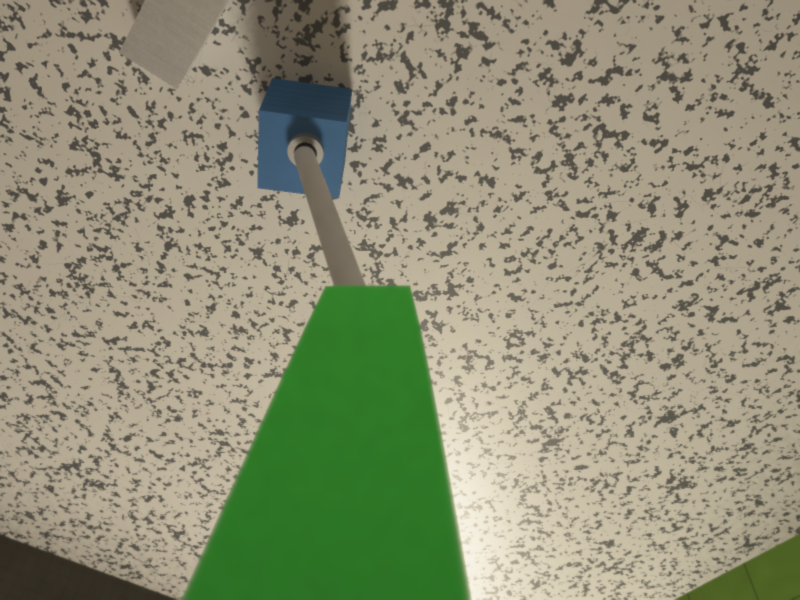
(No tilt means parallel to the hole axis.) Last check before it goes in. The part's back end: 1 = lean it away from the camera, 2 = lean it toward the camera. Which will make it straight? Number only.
1
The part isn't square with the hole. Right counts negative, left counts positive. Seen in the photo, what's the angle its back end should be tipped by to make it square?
11°
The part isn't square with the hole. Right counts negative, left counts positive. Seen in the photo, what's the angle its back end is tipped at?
-11°
